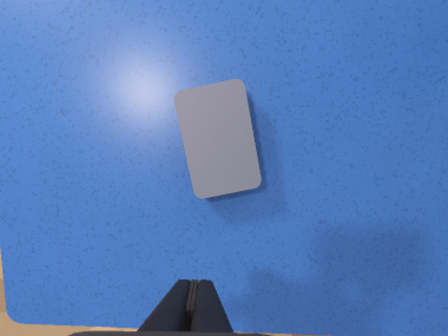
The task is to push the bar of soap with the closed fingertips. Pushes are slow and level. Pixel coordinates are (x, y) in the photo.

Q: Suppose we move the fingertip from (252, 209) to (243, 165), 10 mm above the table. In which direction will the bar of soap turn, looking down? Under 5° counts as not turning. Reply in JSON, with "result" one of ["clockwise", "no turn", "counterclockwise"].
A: {"result": "counterclockwise"}
